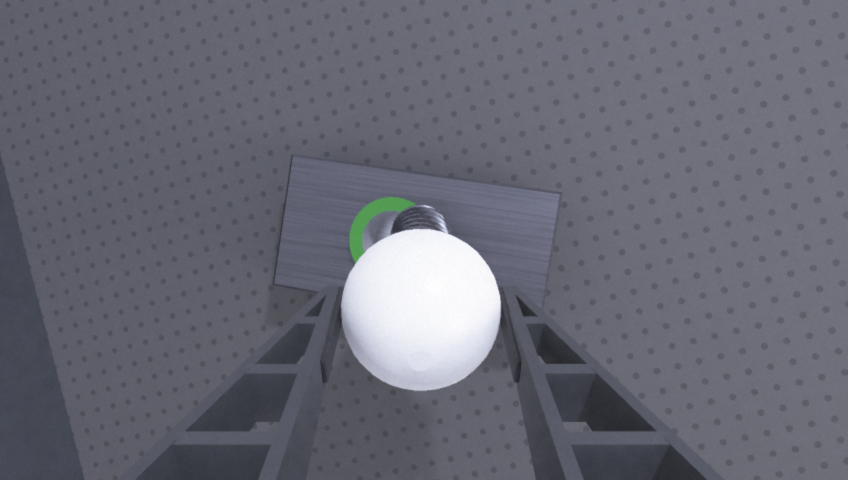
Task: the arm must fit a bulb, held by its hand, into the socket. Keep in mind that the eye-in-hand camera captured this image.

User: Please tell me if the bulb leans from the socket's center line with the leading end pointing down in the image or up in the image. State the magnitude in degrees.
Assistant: up, 26 deg

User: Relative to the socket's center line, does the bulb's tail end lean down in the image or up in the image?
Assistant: down

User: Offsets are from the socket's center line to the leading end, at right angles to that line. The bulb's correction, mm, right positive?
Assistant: -14.1 mm

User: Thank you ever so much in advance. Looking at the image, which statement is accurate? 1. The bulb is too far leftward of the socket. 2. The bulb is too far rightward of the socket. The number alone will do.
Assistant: 2

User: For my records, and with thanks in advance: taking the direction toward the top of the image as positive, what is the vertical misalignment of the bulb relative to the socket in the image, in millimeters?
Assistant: +4.3 mm

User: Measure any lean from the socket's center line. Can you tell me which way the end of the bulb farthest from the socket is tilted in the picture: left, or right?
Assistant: Right
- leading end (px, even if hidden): (420, 230)
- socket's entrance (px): (391, 240)
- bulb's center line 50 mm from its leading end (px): (420, 296)
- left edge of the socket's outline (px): (362, 240)
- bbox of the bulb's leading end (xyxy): [393, 205, 448, 254]
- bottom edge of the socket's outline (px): (391, 270)
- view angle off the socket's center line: 11 deg
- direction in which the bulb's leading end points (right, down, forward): [0.00, -0.46, 0.89]

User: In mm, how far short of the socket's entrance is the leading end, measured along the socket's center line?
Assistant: Can't tell exactly from nearly end-on: about 1 to 24 mm. A look from the side would help.
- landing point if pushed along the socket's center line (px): (422, 230)
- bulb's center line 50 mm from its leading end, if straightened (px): (399, 230)
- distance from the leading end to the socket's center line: 14.7 mm
